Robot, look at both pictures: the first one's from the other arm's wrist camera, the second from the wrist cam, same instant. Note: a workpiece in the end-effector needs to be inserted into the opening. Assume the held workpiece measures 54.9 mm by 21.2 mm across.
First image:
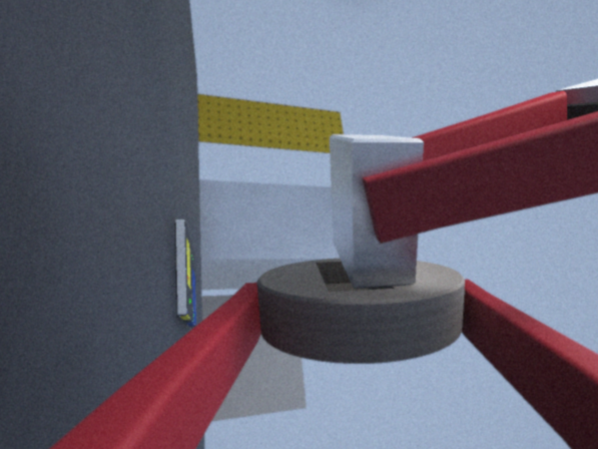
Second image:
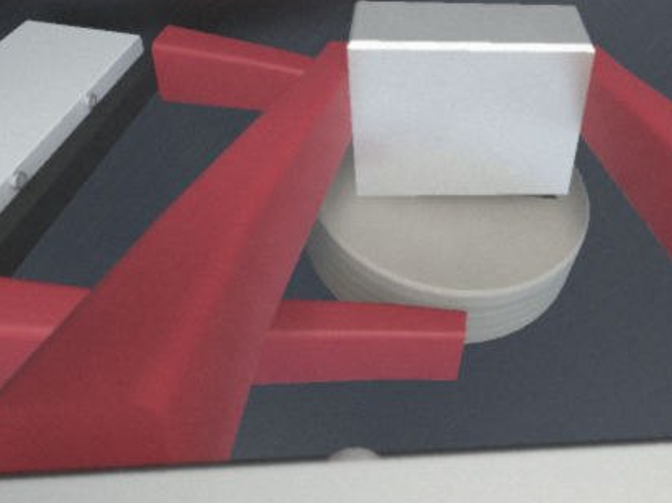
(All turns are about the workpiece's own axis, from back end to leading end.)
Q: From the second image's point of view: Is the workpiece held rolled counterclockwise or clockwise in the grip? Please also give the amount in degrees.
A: 0°
